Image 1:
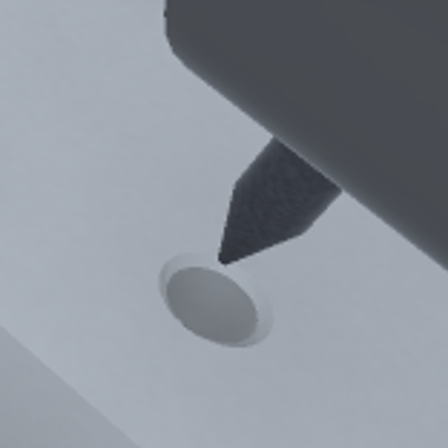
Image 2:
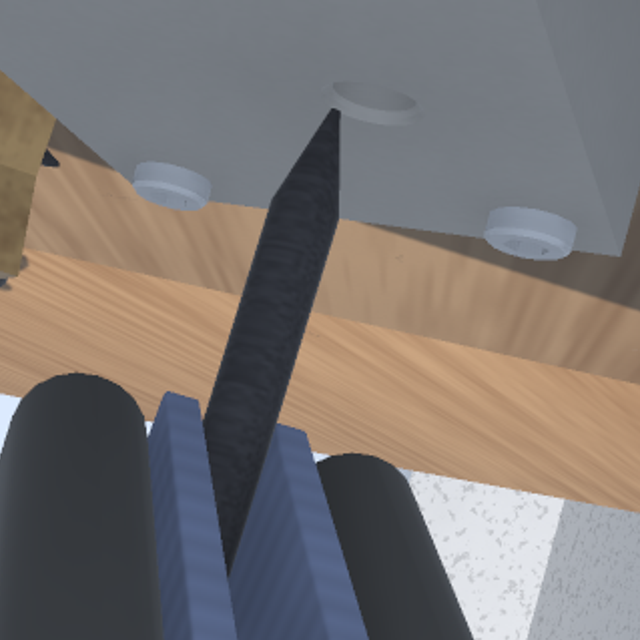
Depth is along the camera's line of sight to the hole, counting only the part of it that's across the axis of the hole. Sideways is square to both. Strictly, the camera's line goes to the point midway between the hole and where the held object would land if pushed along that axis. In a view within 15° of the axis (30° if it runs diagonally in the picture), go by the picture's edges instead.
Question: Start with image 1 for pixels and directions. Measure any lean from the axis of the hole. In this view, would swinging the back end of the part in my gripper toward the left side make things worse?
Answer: No

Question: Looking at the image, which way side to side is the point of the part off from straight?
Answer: Left

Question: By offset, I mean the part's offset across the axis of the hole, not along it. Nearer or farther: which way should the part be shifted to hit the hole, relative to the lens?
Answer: Nearer

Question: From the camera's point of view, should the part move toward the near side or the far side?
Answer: Toward the near side.
